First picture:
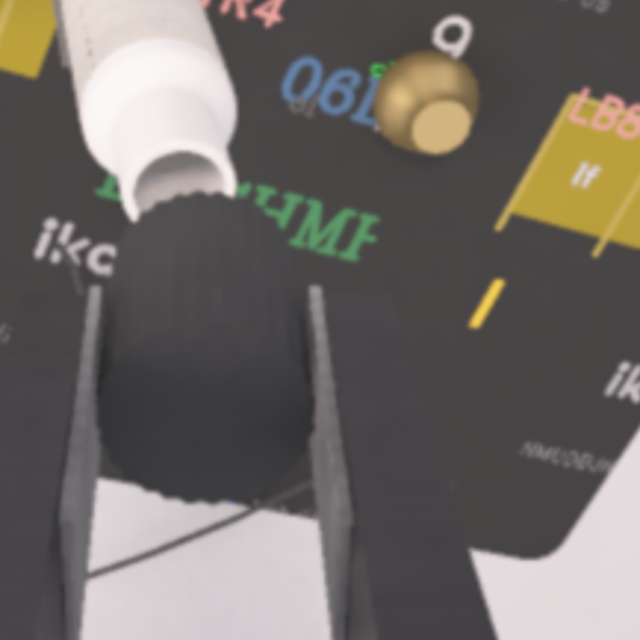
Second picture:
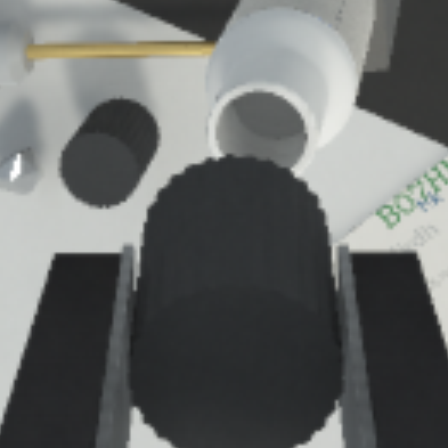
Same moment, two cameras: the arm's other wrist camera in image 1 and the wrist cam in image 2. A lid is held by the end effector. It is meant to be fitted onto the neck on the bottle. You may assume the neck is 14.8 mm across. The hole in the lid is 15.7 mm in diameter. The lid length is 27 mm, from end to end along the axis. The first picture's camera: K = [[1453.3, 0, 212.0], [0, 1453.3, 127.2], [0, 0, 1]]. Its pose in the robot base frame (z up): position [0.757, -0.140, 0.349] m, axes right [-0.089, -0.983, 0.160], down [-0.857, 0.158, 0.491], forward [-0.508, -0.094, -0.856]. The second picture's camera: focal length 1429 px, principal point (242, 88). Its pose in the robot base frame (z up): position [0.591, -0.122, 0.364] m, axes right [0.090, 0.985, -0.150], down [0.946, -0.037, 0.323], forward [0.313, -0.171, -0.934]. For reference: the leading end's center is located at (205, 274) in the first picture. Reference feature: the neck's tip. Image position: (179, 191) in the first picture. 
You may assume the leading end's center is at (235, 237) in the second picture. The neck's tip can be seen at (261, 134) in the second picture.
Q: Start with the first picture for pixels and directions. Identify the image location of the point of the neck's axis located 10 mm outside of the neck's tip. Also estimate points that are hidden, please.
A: (191, 233)
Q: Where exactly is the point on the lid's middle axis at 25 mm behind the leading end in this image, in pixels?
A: (205, 403)
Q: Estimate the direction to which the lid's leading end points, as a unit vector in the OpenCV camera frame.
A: [-0.01, -0.41, 0.91]
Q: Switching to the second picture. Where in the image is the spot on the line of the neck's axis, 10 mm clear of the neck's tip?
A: (249, 163)
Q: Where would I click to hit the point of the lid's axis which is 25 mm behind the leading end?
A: (236, 364)
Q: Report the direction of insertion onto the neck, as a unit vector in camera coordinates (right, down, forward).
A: [0.15, -0.32, 0.93]
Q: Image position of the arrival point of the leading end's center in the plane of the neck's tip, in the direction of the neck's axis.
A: (263, 161)
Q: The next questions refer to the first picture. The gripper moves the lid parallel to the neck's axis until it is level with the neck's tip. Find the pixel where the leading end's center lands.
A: (176, 166)
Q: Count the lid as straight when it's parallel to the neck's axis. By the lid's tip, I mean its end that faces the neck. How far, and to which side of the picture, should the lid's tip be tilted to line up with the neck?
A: 8° to the left
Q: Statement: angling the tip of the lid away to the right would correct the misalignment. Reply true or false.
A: false
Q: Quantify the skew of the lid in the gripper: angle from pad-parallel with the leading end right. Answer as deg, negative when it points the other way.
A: 0
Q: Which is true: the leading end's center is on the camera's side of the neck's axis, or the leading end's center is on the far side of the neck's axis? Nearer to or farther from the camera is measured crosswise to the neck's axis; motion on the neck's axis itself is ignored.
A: Camera's side
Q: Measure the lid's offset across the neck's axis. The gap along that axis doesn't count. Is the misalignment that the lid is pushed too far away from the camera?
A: No
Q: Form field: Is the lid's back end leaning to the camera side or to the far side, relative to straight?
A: The back end leans 7° to the camera side.
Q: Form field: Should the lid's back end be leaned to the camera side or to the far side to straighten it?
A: The back end should be leaned 7° to the far side.
